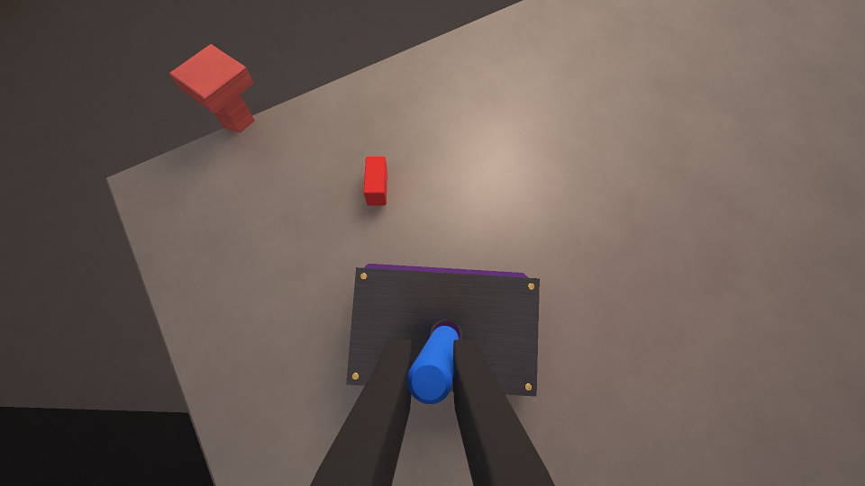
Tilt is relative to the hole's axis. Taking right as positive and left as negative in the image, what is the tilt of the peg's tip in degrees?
5.1°

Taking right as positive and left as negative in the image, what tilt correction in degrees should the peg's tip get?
-5.1°

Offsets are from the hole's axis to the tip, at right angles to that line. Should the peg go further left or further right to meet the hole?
right

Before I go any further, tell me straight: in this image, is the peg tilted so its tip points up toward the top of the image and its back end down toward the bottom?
Yes

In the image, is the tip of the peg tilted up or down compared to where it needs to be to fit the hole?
up
